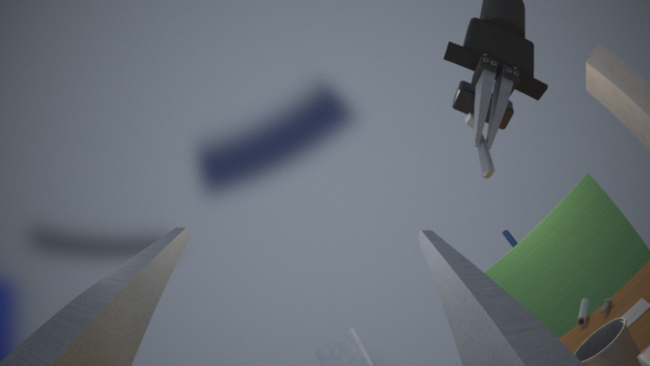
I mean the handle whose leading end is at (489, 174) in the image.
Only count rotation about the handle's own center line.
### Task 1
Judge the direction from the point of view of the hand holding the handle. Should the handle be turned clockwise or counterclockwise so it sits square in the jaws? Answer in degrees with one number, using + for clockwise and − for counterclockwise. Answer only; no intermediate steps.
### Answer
13.4

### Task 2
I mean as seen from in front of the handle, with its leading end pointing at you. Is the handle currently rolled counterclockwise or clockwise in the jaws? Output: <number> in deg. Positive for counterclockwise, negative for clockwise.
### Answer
-13.4

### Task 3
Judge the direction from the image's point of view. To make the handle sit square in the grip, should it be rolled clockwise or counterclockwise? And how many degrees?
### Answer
13.4° counterclockwise
